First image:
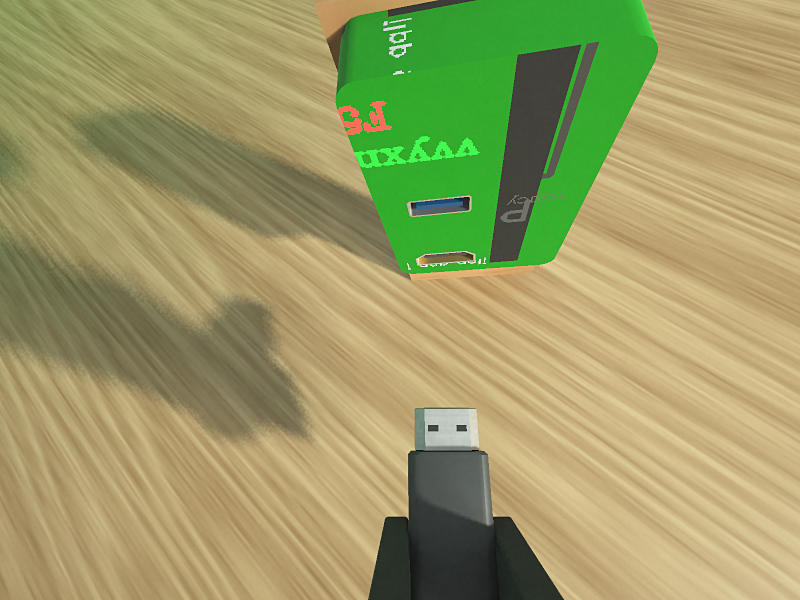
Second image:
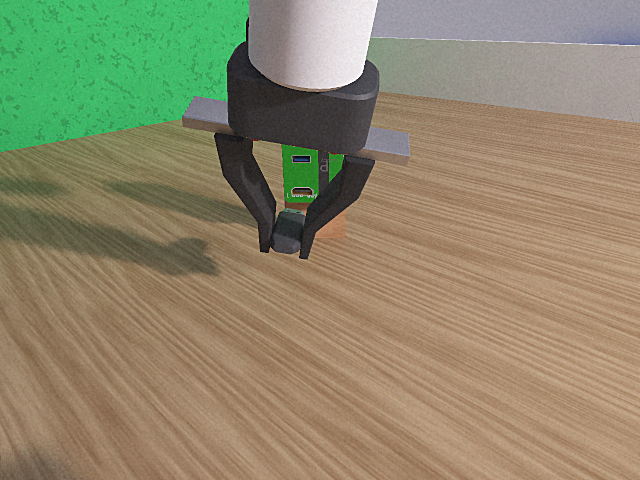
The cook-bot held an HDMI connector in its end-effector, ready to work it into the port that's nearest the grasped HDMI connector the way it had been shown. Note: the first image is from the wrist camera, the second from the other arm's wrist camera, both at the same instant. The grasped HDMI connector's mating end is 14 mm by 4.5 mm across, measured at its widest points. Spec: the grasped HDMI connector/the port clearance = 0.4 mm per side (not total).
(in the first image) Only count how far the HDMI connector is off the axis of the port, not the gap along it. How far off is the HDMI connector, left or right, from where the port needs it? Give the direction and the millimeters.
2 mm left

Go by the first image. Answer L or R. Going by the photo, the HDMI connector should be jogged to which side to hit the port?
R
